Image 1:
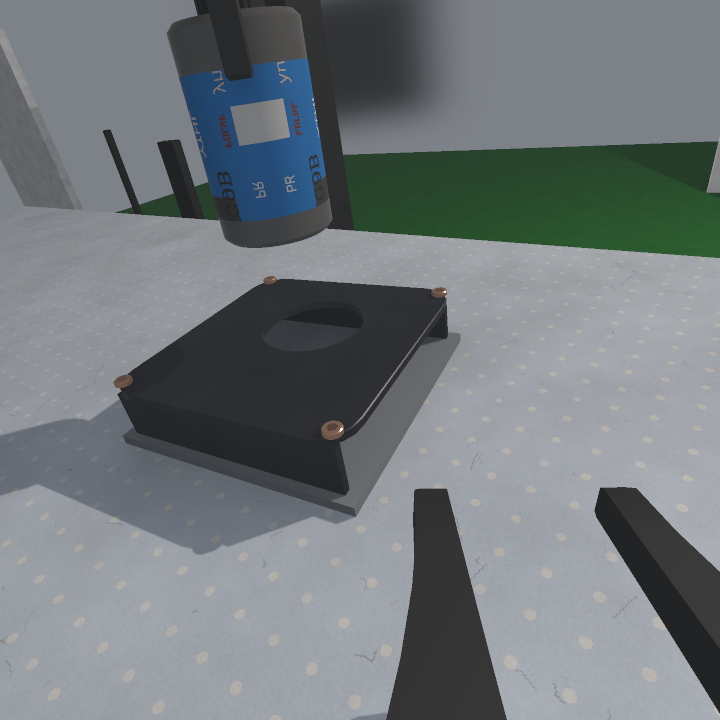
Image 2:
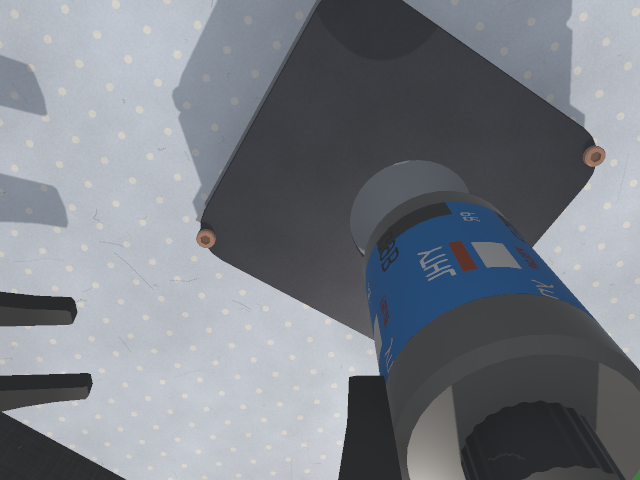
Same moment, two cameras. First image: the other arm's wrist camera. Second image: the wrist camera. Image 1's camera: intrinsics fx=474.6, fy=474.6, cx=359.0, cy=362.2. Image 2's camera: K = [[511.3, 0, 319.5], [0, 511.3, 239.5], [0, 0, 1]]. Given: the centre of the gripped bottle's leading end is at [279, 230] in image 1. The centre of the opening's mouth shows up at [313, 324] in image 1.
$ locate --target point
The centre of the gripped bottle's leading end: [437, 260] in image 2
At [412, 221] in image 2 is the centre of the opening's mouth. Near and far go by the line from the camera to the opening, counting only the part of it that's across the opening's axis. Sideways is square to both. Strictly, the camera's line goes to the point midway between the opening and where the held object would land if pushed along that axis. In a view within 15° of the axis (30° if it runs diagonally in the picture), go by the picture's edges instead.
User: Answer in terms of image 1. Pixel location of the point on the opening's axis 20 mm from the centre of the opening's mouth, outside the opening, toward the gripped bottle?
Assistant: [304, 281]
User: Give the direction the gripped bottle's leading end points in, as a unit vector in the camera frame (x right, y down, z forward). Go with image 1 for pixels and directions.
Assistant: [0.13, 0.84, 0.53]
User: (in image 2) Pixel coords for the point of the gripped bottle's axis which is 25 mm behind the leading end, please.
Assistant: [460, 307]
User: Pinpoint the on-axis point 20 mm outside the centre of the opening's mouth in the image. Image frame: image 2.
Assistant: [422, 243]
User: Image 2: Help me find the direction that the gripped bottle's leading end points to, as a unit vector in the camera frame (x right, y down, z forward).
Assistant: [0.00, -0.41, 0.91]
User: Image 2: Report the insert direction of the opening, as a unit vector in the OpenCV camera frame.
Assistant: [0.00, -0.40, 0.92]
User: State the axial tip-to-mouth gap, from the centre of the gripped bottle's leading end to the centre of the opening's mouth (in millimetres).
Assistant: 43
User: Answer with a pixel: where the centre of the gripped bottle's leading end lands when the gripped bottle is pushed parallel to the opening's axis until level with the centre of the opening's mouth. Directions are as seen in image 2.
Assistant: [412, 208]
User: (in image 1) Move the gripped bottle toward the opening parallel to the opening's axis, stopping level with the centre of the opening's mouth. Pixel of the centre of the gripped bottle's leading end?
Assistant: [301, 326]
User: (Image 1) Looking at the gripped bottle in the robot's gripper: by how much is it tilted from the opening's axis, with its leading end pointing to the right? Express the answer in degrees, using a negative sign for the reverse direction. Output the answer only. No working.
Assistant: -0.8
